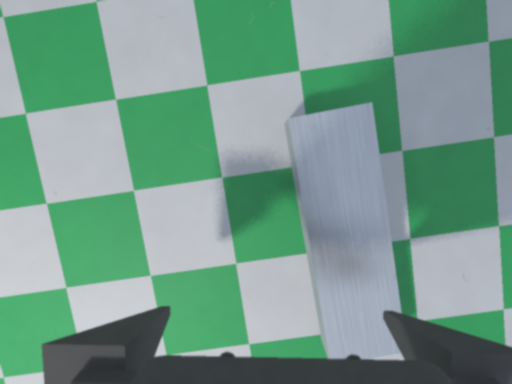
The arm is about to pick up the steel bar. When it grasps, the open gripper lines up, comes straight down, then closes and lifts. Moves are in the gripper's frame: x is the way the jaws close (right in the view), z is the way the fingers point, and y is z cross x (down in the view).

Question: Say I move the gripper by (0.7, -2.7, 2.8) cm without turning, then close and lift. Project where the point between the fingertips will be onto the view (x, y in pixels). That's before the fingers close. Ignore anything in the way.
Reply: (288, 236)

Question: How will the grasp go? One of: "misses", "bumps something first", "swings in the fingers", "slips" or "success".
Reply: bumps something first

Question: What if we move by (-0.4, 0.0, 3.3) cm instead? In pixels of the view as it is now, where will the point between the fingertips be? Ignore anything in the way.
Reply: (265, 280)
